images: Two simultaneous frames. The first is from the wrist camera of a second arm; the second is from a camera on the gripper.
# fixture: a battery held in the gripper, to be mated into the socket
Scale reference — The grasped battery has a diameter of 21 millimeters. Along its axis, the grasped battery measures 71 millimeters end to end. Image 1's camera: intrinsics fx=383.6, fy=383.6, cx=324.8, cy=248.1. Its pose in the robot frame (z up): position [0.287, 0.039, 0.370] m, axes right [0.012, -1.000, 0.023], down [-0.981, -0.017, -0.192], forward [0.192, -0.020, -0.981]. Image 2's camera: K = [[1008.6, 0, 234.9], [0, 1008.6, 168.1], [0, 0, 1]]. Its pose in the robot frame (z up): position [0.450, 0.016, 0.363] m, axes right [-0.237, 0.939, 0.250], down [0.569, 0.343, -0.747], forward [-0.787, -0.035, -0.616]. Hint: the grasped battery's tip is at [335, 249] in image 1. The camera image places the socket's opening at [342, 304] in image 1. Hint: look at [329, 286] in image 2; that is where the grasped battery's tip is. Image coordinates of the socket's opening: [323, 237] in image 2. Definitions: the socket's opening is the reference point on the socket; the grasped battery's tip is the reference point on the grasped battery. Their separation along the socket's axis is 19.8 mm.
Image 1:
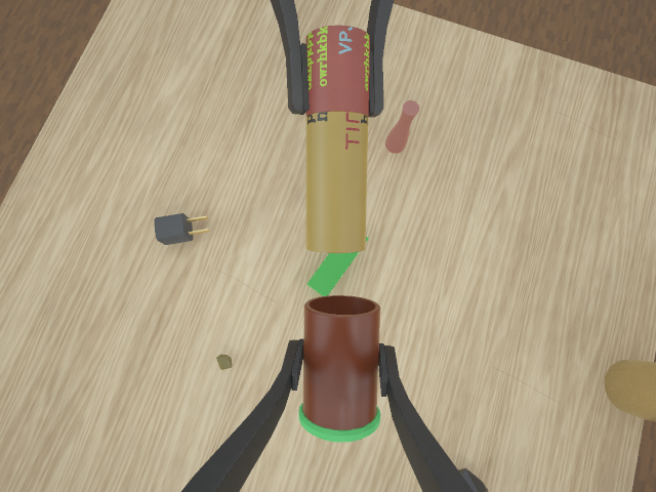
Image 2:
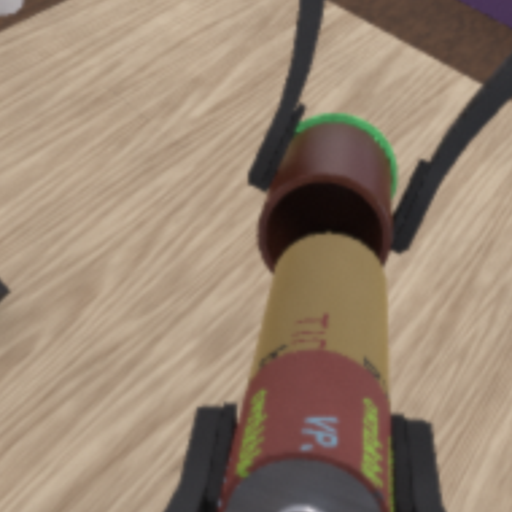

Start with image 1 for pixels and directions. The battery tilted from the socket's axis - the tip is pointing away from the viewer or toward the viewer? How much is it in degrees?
away, 0.2°

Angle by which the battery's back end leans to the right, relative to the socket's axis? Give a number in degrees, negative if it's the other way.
-0.7

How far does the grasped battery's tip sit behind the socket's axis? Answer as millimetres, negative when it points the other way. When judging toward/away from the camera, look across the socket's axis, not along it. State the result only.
1
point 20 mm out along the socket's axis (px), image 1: [343, 249]
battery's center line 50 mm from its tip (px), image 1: [337, 101]
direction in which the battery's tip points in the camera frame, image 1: [-0.01, 0.99, 0.14]
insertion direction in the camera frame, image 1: [-0.02, 0.99, 0.13]
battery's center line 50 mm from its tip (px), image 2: [313, 435]
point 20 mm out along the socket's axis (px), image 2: [316, 277]
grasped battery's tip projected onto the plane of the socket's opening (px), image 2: [334, 246]
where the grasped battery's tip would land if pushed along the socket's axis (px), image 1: [334, 303]
